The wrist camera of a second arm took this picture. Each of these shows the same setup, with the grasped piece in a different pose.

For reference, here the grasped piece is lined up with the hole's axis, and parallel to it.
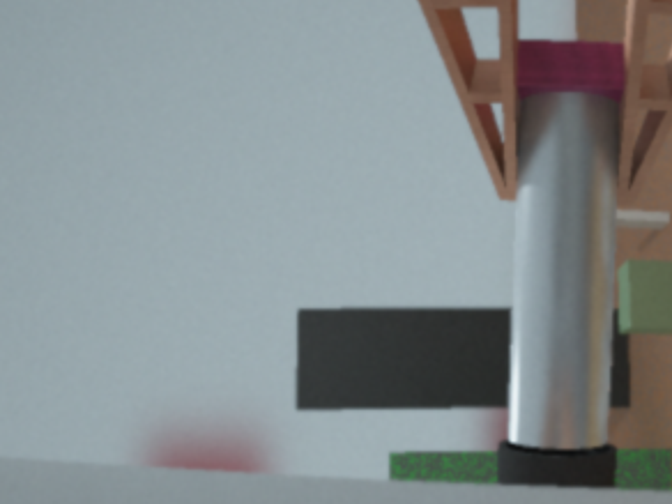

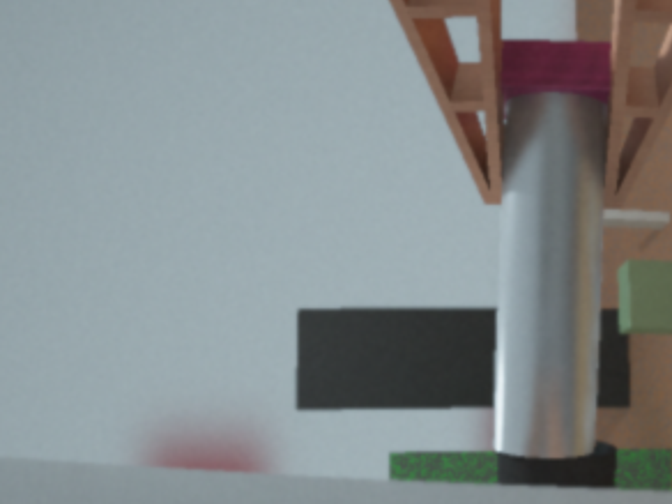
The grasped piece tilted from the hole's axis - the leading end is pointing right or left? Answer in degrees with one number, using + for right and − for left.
0

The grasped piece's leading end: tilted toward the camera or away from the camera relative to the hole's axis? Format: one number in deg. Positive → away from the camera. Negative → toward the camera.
0

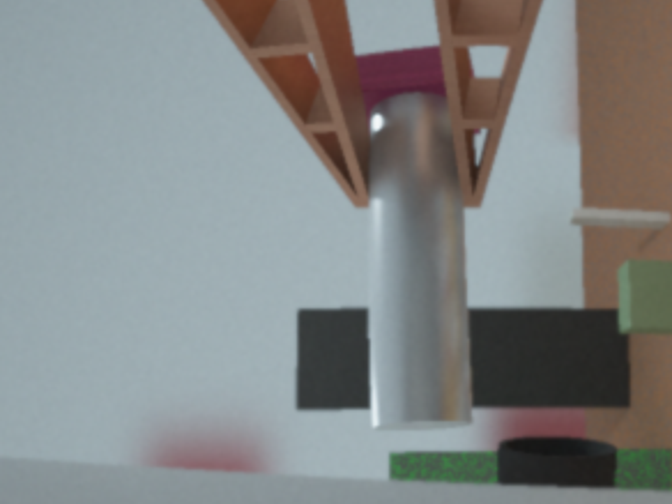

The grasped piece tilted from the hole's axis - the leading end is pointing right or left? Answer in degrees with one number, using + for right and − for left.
4

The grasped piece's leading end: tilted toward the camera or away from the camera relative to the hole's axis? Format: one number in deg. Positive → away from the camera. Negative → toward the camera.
-14

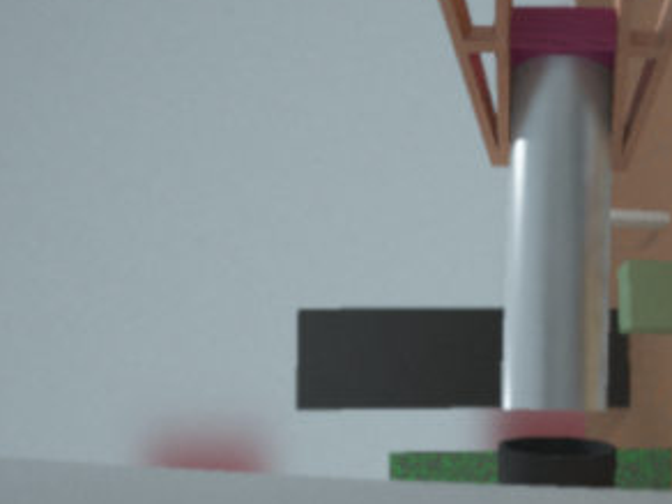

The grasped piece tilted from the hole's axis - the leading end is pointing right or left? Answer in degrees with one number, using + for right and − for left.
1

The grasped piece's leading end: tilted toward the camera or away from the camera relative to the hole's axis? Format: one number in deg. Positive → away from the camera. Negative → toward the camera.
-7

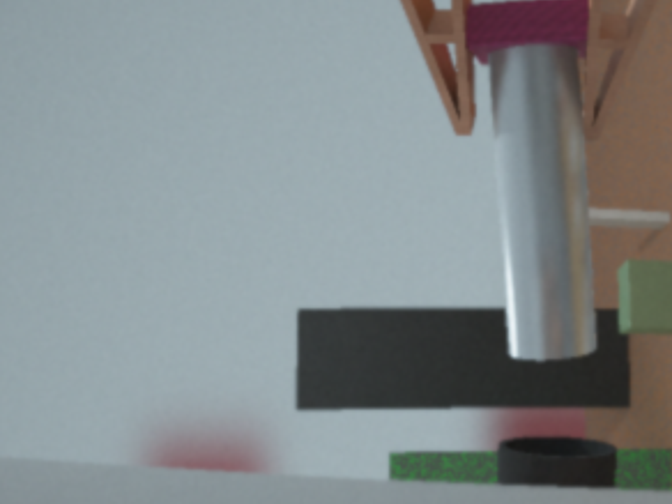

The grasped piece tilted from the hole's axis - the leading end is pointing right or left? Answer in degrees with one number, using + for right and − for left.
6

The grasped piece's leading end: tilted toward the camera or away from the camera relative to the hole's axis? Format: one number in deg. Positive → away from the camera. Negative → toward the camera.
9

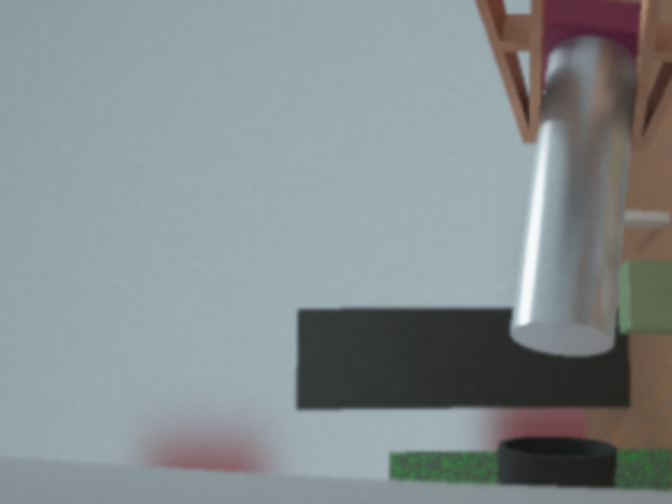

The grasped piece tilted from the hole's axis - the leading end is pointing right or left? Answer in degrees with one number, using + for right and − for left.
-4

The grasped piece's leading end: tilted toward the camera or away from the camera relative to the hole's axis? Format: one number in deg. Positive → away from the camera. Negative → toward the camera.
-21

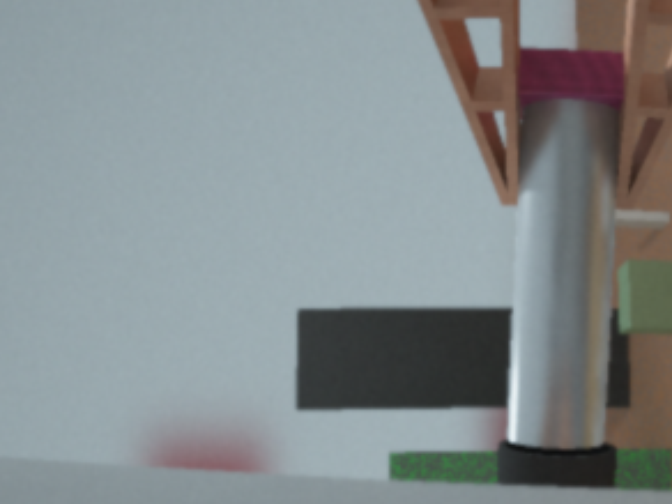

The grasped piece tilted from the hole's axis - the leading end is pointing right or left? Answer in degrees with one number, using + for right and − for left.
-1

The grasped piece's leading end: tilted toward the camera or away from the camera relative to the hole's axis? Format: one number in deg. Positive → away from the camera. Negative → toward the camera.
0
